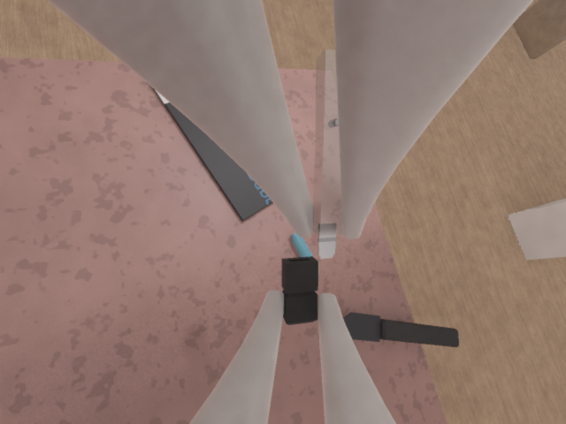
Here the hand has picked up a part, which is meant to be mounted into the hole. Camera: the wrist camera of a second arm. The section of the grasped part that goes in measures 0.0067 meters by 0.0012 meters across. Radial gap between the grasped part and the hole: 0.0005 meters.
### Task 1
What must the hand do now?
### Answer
Tilt the part's back end 3 deg away from the viewer, pivoting on its tip. Move the part 9.7 mm to the left and 2.7 mm toward the viewer. Then push it straight in.
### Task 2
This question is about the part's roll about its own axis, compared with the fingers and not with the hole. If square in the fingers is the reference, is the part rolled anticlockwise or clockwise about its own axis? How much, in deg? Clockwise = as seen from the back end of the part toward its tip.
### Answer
28 deg anticlockwise
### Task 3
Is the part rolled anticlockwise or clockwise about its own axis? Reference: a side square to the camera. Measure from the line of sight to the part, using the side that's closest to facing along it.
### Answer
anticlockwise
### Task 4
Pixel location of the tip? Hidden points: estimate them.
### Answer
[326, 258]
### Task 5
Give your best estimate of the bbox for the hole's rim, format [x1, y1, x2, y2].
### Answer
[289, 258, 310, 261]
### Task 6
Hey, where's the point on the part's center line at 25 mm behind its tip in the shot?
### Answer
[328, 190]
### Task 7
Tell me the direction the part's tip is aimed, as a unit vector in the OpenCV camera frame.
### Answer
[-0.01, 0.98, 0.19]
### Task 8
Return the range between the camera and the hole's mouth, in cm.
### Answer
10.2 cm
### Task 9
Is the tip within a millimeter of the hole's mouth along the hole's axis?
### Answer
yes
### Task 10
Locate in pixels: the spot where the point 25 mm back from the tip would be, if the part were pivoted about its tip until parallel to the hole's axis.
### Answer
[326, 190]
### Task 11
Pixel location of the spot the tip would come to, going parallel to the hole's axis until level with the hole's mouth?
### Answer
[326, 258]
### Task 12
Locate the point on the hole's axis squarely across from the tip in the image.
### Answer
[299, 259]
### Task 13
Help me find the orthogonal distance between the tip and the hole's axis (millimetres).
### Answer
10.1
